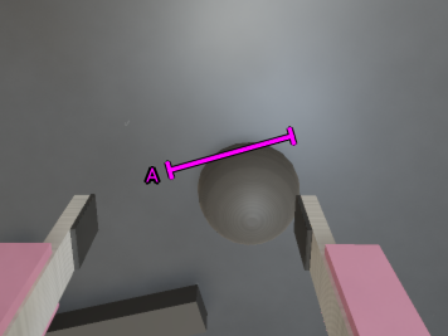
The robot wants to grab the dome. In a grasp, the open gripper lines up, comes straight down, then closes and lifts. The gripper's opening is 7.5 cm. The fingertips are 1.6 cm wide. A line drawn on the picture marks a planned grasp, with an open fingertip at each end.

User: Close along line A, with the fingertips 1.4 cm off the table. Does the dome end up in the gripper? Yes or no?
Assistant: No
